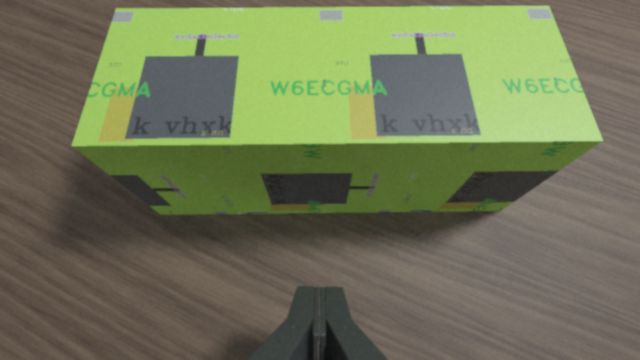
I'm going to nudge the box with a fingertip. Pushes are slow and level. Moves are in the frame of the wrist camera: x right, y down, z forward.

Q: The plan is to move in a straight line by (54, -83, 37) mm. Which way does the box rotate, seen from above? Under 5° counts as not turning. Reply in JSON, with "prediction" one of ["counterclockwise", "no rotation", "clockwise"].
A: {"prediction": "counterclockwise"}

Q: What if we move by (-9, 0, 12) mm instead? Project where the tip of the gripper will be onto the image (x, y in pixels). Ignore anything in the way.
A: (298, 300)

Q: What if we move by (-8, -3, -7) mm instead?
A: (297, 311)
